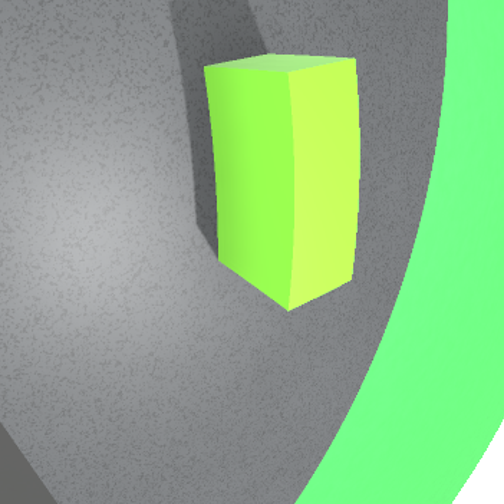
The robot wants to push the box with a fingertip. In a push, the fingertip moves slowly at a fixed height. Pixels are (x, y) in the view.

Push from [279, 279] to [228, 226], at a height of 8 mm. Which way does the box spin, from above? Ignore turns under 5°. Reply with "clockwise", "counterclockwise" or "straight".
clockwise
